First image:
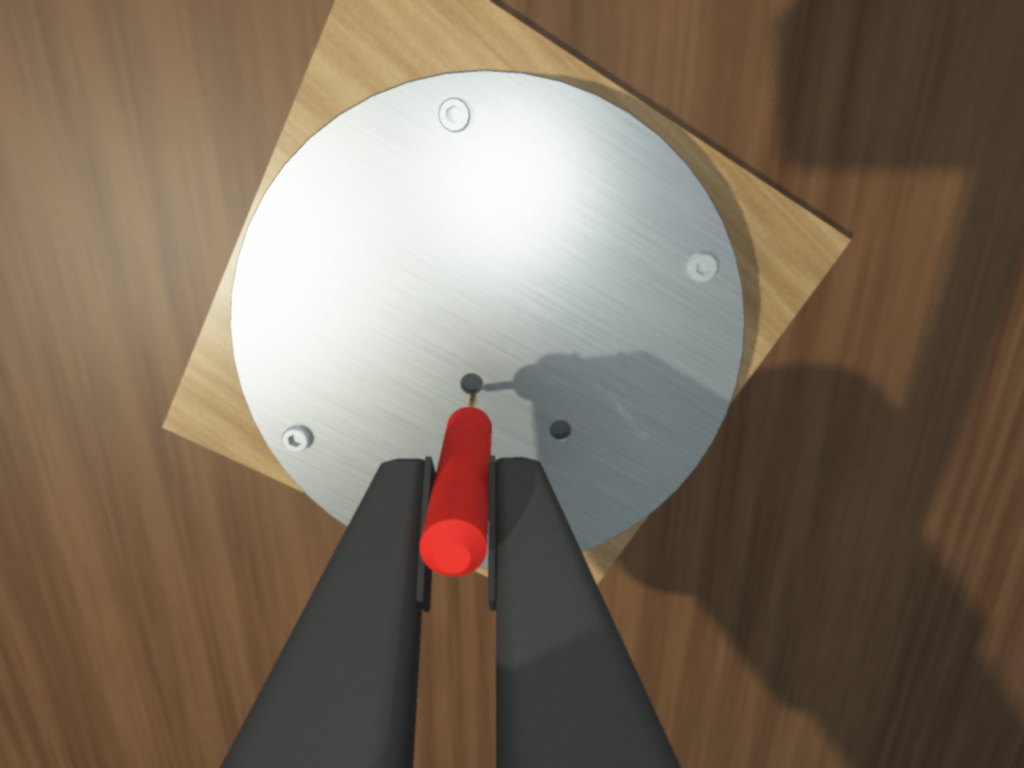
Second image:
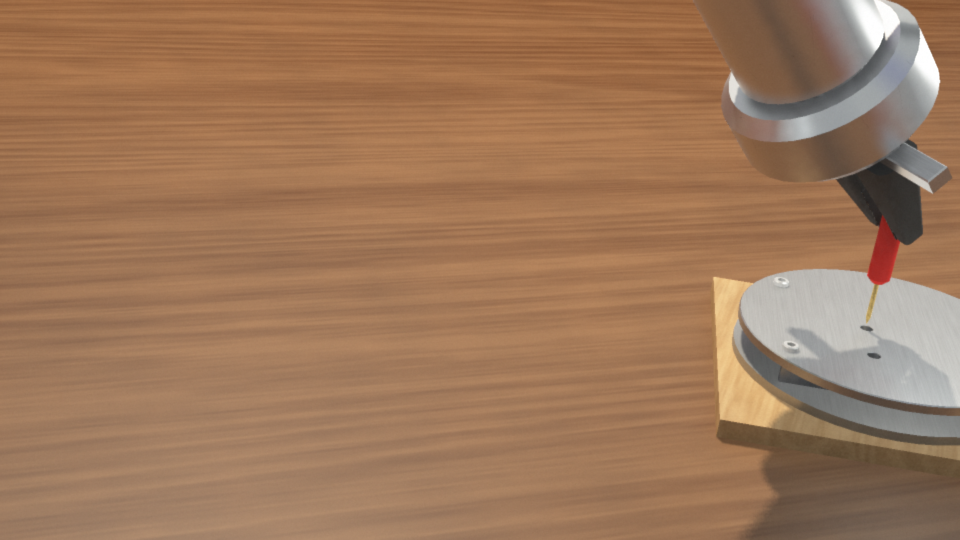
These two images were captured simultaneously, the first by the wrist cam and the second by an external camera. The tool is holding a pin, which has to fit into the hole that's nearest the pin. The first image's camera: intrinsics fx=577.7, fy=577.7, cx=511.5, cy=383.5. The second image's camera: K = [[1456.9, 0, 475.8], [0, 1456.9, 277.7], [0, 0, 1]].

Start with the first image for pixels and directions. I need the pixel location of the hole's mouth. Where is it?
(471,384)
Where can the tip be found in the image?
(474,392)
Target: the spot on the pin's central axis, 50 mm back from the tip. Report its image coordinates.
(457,515)
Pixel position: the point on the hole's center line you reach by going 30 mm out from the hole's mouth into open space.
(463,440)
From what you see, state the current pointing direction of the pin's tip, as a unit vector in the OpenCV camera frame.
[-0.02, -0.33, 0.94]
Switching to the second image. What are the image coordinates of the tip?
(866,323)
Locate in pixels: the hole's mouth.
(866,328)
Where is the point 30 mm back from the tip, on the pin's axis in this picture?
(885,251)
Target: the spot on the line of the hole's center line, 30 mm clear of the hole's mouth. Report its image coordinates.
(885,256)
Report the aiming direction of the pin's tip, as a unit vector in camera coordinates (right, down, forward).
[-0.12, 0.90, 0.41]
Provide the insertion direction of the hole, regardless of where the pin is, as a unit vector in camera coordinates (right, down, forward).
[-0.12, 0.90, 0.41]
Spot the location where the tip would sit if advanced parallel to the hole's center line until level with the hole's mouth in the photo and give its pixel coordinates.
(865,328)
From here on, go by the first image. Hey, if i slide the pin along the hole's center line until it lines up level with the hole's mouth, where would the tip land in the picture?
(474,389)
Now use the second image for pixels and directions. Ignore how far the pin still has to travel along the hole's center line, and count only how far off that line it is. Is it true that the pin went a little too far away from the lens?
No
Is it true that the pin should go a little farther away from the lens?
Yes
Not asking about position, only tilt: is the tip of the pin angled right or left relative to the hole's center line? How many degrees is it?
0 degrees
